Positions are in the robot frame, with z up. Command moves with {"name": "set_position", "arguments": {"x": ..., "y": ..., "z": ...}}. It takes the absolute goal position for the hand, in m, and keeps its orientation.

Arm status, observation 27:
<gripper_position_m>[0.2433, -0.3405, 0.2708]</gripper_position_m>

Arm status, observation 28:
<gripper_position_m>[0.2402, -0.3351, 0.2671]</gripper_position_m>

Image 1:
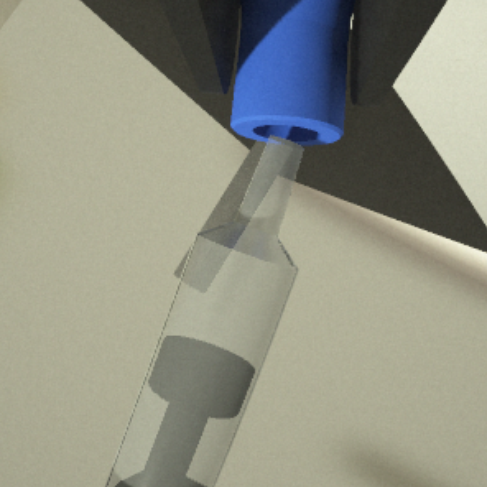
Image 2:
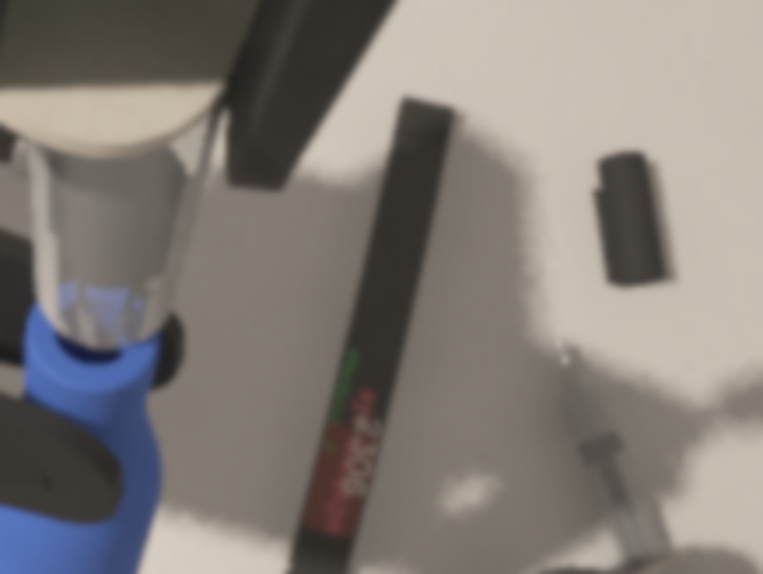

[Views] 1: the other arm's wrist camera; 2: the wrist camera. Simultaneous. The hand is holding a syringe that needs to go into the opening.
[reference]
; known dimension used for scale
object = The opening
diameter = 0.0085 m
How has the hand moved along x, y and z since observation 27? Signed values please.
[-0.0031, 0.0054, -0.0037]

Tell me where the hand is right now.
[0.2402, -0.3351, 0.2671]
